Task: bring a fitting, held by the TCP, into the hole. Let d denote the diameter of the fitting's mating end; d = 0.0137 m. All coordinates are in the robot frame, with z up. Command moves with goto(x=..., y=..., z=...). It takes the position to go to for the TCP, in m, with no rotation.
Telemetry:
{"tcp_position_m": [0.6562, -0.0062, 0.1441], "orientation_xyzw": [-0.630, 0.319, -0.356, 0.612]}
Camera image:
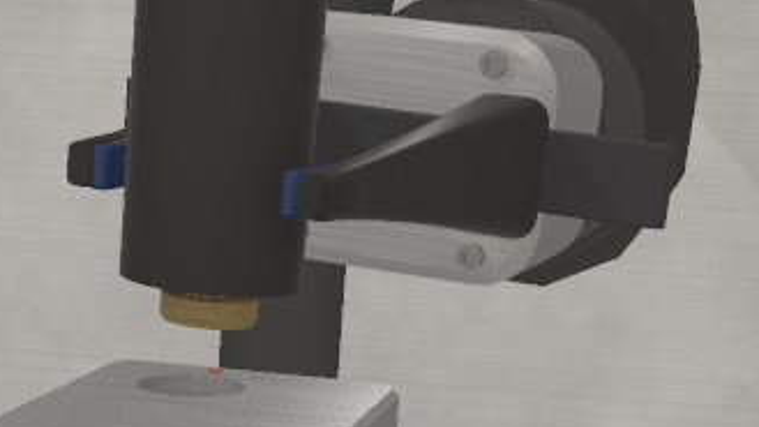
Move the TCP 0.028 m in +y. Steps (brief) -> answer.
Now at [0.6562, -0.0062, 0.1441]
Move by [0.0000, 0.0280, 0.0000]
x: 0.6562 + 0.0000 = 0.6562
y: -0.0062 + 0.0280 = 0.0218
z: 0.1441 + 0.0000 = 0.1441
So: goto(x=0.6562, y=0.0218, z=0.1441)
